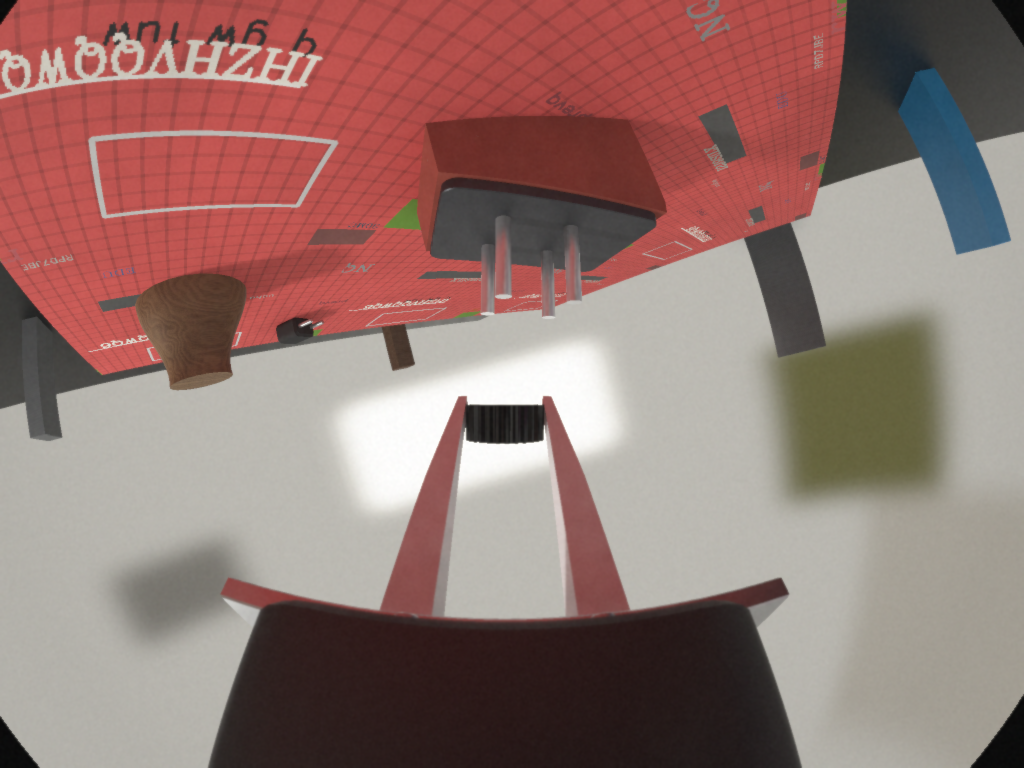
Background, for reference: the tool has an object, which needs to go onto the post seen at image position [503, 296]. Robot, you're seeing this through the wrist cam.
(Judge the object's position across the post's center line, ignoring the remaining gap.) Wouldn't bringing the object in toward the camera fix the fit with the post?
No
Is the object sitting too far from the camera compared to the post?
No
